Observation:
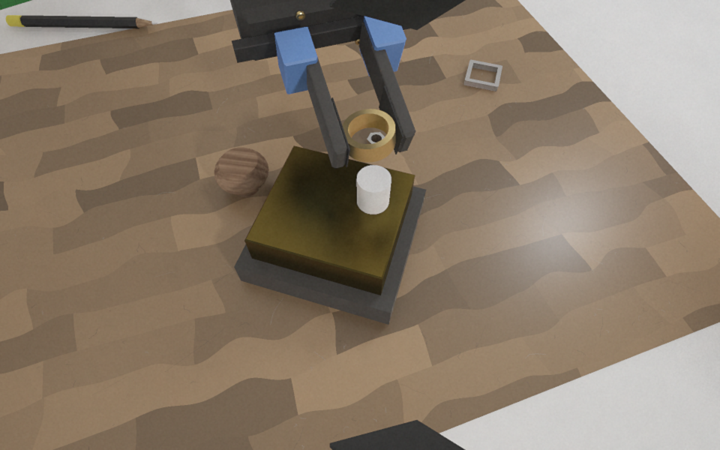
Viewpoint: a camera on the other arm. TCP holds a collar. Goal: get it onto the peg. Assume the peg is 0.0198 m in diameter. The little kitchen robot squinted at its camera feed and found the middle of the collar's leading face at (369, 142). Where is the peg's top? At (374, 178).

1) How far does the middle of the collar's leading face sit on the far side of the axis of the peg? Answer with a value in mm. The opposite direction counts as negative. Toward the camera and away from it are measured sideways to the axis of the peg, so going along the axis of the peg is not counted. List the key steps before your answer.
Bottom at (369, 142), peg at (374, 178)
Gap along the axis ≈ 31.1 mm
Pushed straight on, it lands at (368, 179)
Its miss has a component of 1.7 px towards the camera
Scale that way ≈ 1.38 px/mm
Offset = 1.7 / 1.38 = 1.2 mm
=> -1.2
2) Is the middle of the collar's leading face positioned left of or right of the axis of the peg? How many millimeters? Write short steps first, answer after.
Bottom at (369, 142), peg at (374, 178)
Gap along the axis ≈ 31.1 mm
Pushed straight on, it lands at (368, 179)
Its miss has a component of 5.6 px left
Scale that way ≈ 1.75 px/mm
Offset = 5.6 / 1.75 = 3.2 mm
=> left, 3.2 mm
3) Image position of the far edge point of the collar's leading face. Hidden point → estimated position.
(370, 123)
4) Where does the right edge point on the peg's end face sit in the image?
(391, 179)
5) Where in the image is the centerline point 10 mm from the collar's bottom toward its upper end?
(368, 128)
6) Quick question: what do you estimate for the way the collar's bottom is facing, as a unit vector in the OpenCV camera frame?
[0.08, 0.51, 0.86]
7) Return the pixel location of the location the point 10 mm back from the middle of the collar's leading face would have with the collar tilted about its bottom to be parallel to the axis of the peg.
(370, 128)
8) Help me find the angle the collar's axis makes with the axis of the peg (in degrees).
5°
